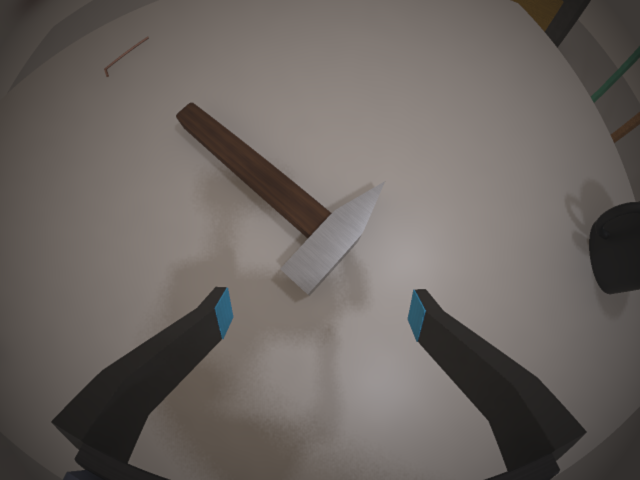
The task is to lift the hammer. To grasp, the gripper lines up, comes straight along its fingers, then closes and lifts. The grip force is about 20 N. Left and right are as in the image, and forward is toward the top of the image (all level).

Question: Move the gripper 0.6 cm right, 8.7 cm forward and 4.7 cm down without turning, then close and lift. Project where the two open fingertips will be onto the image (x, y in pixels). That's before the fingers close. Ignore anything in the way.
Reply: [272, 170] and [385, 171]

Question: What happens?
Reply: The fingers miss it, and close on air.
